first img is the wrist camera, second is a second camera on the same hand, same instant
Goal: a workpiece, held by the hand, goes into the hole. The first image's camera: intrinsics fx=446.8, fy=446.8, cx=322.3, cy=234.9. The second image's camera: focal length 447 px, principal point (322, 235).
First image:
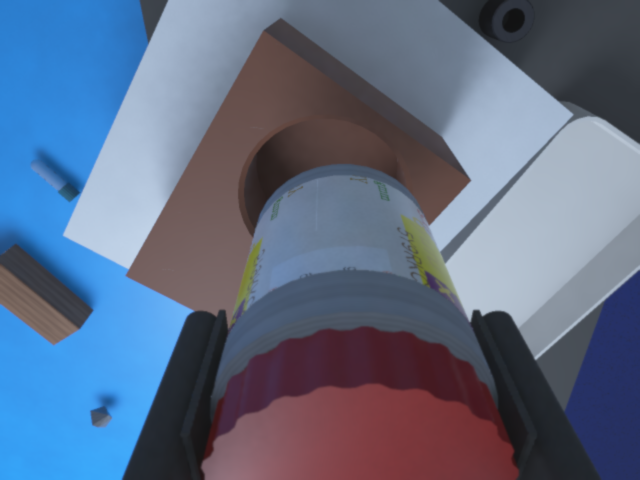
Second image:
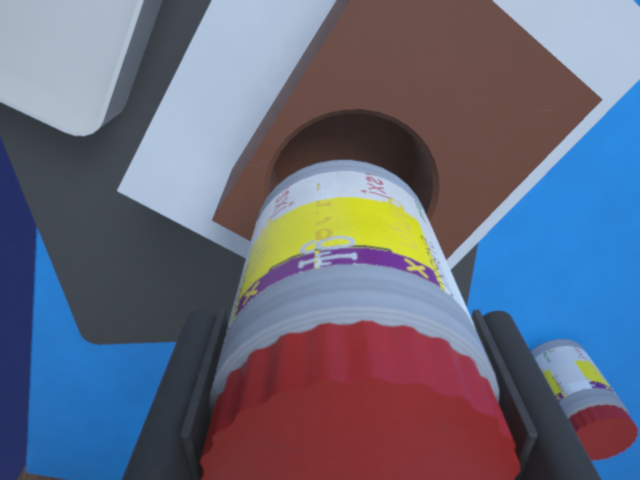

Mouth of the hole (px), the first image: (325, 201)
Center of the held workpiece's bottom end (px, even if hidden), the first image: (340, 241)
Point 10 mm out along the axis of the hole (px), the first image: (324, 213)
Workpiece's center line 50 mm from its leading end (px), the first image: (348, 351)
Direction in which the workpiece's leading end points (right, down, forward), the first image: [0.00, -0.50, 0.86]
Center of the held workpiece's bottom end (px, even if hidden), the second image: (341, 238)
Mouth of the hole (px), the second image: (351, 197)
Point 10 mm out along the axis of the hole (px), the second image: (353, 208)
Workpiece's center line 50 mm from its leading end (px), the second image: (348, 347)
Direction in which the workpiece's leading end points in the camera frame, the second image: [0.00, -0.50, 0.86]
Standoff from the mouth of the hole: 30.9 mm
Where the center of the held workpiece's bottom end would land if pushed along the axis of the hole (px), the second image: (336, 197)
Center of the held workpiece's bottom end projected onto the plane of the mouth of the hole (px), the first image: (340, 201)

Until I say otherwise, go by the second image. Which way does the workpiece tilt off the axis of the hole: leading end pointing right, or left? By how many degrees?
Right, 1 degree

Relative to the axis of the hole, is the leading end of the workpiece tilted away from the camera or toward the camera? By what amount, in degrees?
Away, 1 degree
